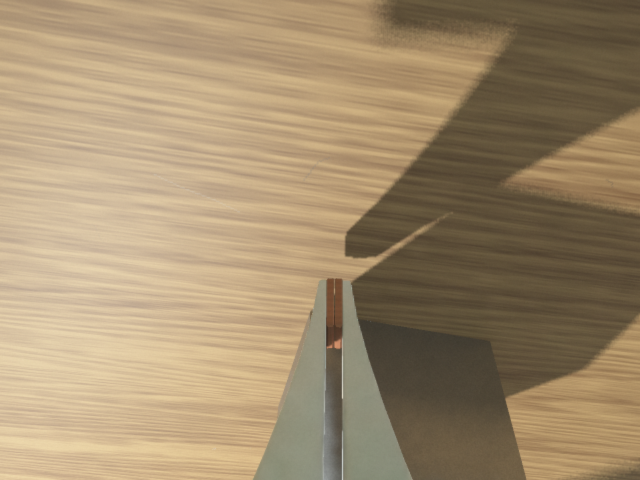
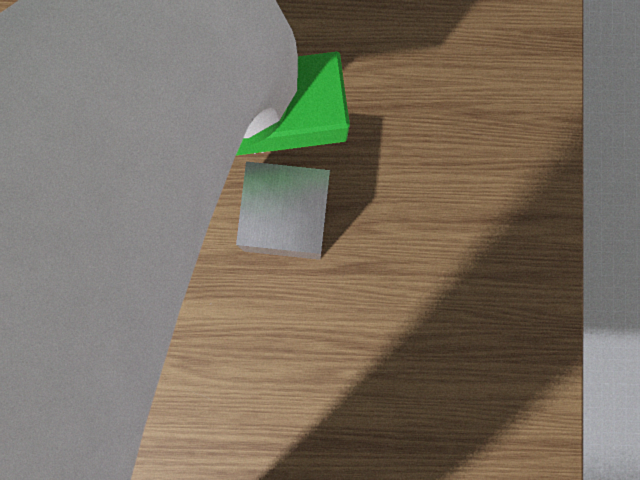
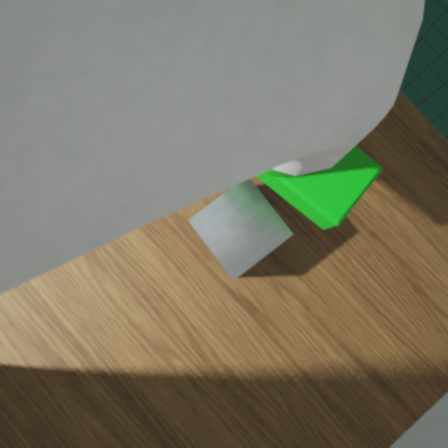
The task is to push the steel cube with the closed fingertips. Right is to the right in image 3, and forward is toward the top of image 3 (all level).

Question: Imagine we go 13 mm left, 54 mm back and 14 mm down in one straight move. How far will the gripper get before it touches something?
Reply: About 18 mm
